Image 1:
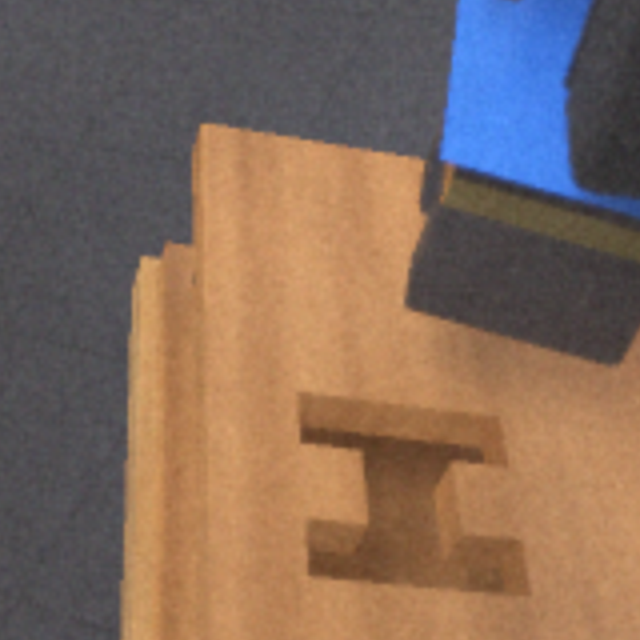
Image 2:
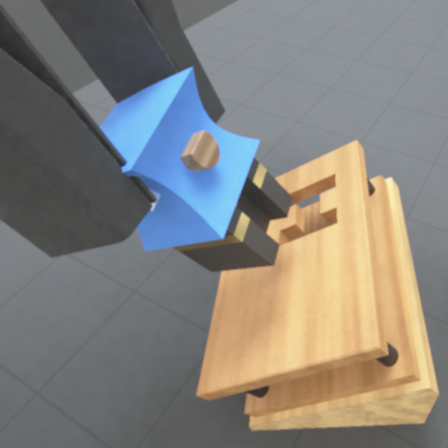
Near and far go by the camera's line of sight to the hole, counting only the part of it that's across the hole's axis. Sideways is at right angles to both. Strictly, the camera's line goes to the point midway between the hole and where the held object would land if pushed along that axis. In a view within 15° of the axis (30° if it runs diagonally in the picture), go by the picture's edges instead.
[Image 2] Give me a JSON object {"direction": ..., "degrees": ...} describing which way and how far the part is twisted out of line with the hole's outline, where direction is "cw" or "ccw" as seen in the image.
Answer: {"direction": "cw", "degrees": 13.3}
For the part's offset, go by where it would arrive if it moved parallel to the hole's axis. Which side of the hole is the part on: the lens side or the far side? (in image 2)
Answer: the lens side
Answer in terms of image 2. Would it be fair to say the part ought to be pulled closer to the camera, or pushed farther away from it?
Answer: pushed
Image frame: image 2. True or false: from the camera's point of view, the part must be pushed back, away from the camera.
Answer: True
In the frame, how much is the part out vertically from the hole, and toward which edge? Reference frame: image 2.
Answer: 15.6 mm, toward the bottom edge
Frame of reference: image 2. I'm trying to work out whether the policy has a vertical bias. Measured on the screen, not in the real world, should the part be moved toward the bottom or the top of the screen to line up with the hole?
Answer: Top
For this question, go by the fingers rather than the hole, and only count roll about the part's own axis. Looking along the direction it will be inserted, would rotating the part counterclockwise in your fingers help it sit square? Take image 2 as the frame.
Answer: Yes
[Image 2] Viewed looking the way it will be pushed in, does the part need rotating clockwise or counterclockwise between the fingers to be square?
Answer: counterclockwise
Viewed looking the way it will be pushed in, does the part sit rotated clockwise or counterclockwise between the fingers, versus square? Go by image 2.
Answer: clockwise
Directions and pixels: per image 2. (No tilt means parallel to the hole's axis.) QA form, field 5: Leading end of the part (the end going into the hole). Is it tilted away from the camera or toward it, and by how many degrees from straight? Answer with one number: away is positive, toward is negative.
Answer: 2.7°
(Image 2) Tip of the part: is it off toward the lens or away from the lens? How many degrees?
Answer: Away from the lens, 2.7°
